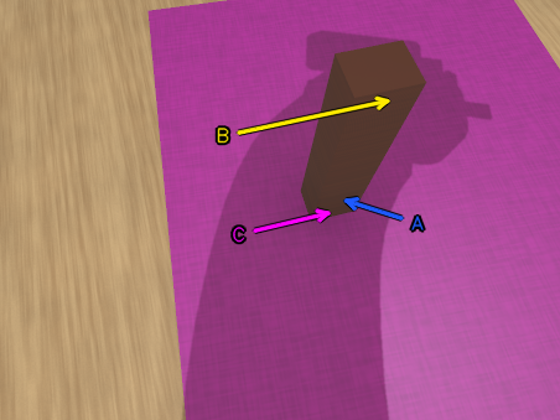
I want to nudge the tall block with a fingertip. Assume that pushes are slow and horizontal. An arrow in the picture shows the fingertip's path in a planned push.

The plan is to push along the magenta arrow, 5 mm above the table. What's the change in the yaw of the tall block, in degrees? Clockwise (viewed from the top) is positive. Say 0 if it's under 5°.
-40
